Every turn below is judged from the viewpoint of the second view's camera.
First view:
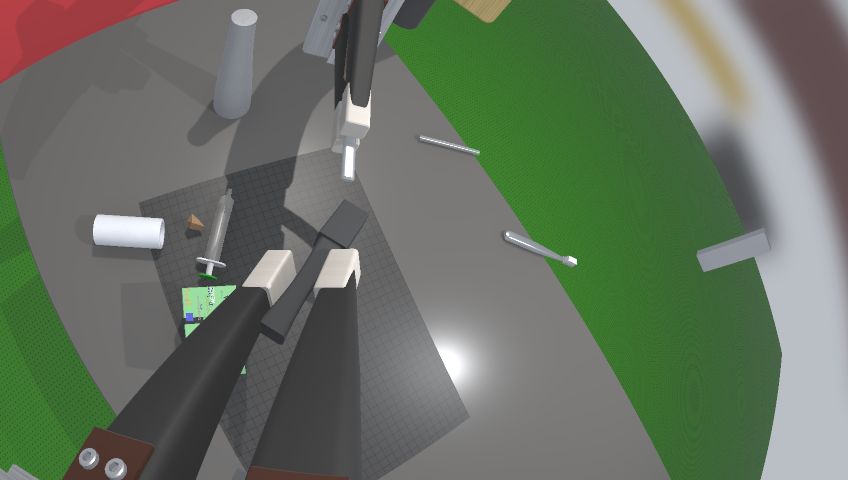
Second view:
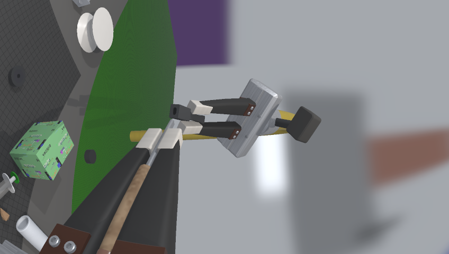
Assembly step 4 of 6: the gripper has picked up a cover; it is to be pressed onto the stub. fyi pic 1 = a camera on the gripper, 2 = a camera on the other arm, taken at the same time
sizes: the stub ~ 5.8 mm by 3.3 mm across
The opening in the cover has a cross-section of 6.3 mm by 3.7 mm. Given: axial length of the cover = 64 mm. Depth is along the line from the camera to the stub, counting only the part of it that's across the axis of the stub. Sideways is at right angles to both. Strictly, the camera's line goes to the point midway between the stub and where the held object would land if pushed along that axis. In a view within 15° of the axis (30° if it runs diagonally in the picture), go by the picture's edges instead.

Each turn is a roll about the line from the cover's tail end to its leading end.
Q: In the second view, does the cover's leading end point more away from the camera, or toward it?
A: toward

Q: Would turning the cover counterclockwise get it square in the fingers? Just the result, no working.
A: no
